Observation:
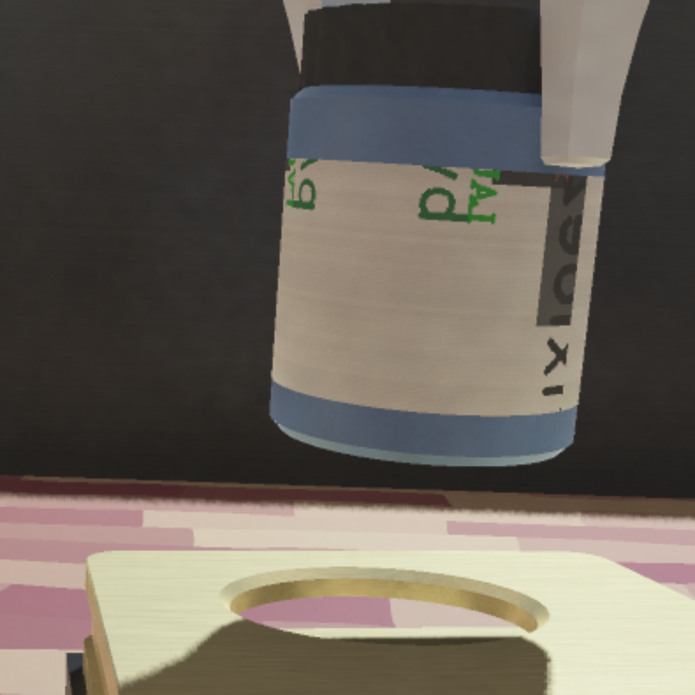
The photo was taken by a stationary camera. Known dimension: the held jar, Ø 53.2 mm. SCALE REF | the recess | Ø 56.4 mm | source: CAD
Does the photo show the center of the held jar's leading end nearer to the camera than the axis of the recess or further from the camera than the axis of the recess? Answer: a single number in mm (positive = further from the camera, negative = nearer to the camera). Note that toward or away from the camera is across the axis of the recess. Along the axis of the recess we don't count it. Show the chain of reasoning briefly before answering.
Lower end at (418, 434), recess at (382, 601)
Gap along the axis ≈ 31.8 mm
Pushed straight in, it lands at (409, 609)
Its miss has a component of 6.8 px nearer to the camera
Scale that way ≈ 1.27 px/mm
Offset = 6.8 / 1.27 = 5.4 mm
Answer: -5.4
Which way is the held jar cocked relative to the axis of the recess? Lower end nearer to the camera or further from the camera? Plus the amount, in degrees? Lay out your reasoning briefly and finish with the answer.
If it were straight, the held jar would be seen about 84° from end-on
It's seen about 79° from end-on
Its top leans 84 - 79 = 5° nearer to the camera, so its lower end points further from the camera
Answer: Further, 5°
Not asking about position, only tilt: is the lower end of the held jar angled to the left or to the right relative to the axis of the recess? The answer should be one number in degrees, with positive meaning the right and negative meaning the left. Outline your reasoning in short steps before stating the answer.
Lower end at (418, 434)
50 mm back along its center line: (445, 145)
If it were straight, that would be at (433, 146)
The difference has a component of 11.3 px to the right
At about 5.91 px/mm, that's 11.3 / 5.91 = 1.9 mm
Its top leans asin(1.9 / 50) = 2° that way, so its lower end points to the left
Answer: -2
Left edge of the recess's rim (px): (231, 591)
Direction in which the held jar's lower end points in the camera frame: [-0.06, 0.98, 0.21]
